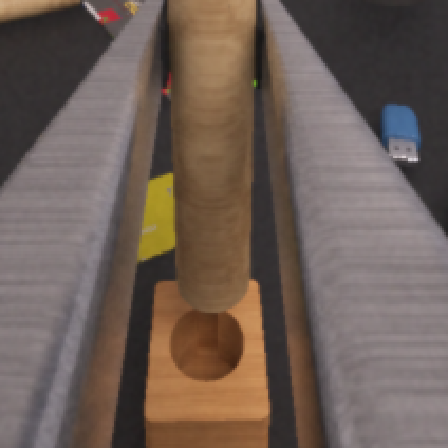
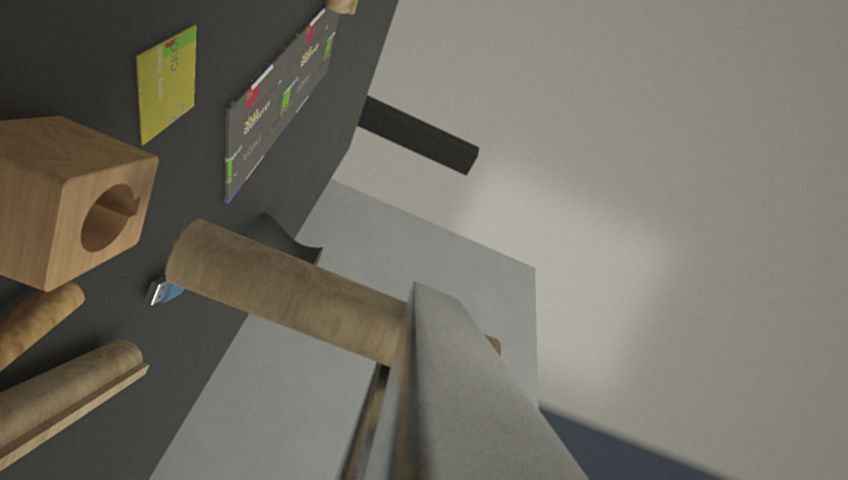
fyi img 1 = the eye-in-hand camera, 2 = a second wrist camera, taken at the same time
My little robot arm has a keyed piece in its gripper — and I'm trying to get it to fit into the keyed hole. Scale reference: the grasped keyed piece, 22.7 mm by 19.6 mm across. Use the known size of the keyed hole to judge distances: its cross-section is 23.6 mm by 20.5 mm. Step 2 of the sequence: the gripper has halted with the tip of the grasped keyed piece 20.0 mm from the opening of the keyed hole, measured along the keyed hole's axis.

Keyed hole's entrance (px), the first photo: (207, 341)
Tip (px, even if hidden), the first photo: (213, 280)
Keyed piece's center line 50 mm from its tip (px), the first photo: (212, 123)
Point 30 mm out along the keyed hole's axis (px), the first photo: (206, 258)
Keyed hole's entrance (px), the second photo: (108, 218)
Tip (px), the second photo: (183, 249)
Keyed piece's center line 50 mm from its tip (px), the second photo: (347, 314)
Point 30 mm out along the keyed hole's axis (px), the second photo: (215, 260)
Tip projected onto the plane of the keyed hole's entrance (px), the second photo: (112, 221)
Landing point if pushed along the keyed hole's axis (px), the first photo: (213, 334)

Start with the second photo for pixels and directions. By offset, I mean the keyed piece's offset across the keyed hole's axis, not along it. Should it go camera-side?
Yes.

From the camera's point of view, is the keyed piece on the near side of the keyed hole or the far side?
The far side.

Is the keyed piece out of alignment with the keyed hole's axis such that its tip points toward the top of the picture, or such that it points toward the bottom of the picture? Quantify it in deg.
0 degrees

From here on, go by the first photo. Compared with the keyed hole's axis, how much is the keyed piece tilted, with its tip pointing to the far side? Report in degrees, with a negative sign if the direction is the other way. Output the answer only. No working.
0
